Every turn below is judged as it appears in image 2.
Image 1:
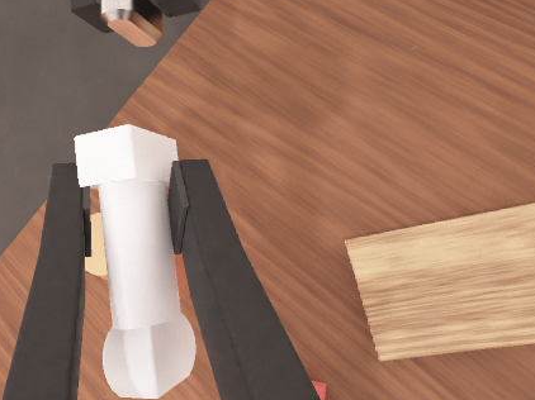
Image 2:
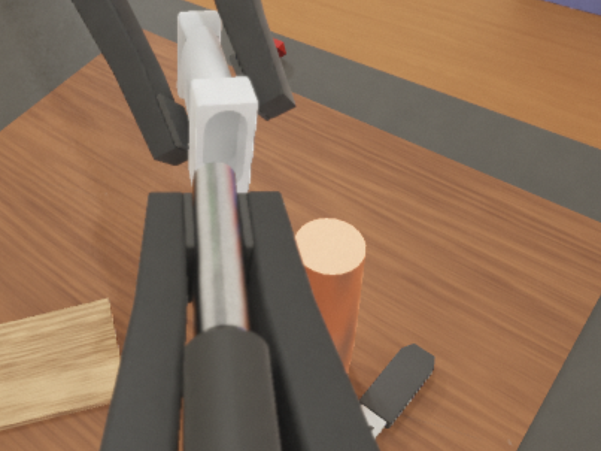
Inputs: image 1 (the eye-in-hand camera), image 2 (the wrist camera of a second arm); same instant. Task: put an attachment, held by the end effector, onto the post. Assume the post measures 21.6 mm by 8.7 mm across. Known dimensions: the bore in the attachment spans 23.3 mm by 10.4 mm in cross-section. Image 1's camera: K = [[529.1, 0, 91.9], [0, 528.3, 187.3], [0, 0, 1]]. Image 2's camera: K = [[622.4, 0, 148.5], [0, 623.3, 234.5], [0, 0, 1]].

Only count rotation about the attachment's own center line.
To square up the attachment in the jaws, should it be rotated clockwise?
No
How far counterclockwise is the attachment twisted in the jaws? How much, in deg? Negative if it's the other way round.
-31
